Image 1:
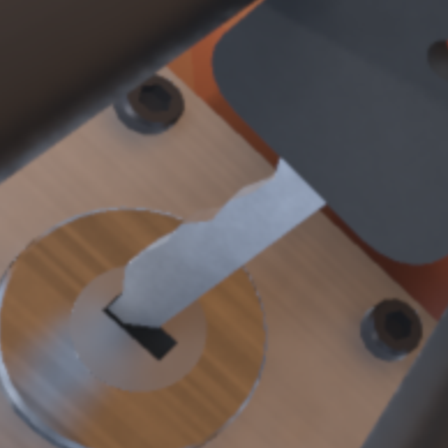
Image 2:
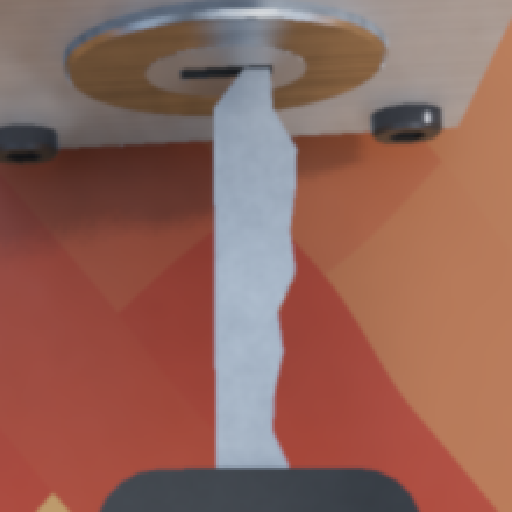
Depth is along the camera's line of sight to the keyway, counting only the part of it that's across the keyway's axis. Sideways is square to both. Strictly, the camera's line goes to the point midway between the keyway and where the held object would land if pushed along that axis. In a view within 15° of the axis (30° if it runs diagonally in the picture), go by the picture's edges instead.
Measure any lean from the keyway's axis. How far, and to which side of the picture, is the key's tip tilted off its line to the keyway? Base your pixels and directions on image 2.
2° to the right

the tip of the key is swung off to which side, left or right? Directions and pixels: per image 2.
right

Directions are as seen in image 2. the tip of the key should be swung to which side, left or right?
left

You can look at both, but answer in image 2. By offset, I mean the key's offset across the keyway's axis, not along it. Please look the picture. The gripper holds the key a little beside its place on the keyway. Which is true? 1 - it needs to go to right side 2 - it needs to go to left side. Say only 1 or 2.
2
